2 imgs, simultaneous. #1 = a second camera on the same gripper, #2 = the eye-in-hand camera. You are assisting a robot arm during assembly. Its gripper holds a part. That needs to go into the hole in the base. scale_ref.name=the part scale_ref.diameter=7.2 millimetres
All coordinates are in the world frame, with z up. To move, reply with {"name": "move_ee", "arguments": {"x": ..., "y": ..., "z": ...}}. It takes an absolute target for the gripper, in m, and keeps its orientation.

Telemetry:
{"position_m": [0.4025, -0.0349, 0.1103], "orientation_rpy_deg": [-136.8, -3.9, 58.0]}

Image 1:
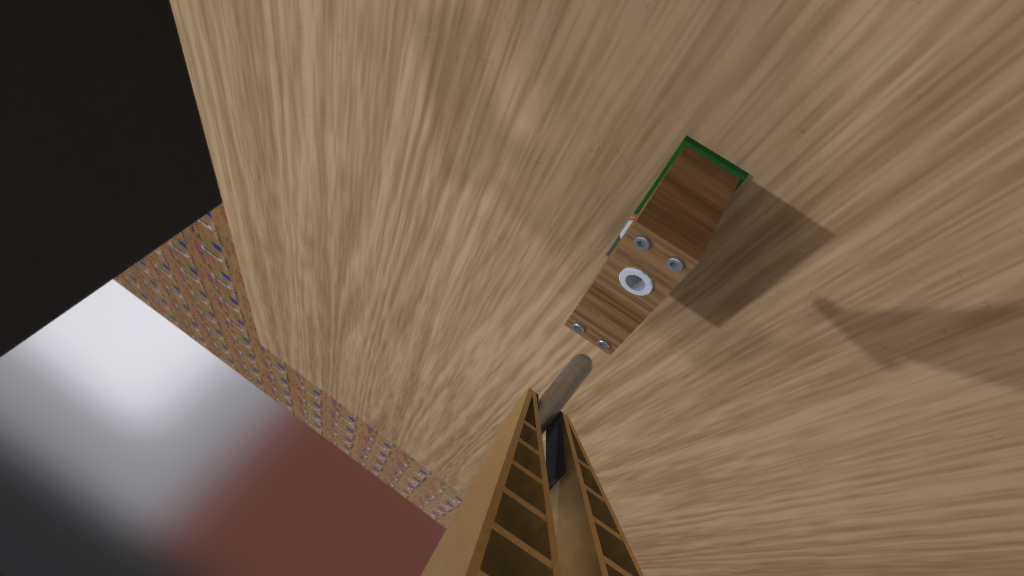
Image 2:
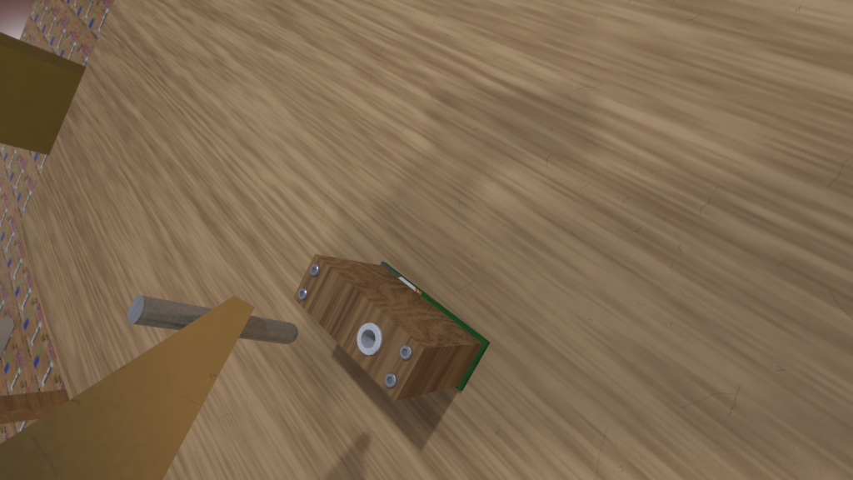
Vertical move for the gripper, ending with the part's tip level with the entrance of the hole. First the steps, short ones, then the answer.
Now at [0.4025, -0.0349, 0.1103]
Move by [0.0000, 0.0000, -0.0350]
x: 0.4025 + 0.0000 = 0.4025
y: -0.0349 + 0.0000 = -0.0349
z: 0.1103 - 0.0350 = 0.0753
Answer: {"name": "move_ee", "arguments": {"x": 0.4025, "y": -0.0349, "z": 0.0753}}
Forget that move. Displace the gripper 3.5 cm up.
{"name": "move_ee", "arguments": {"x": 0.4025, "y": -0.0349, "z": 0.1453}}
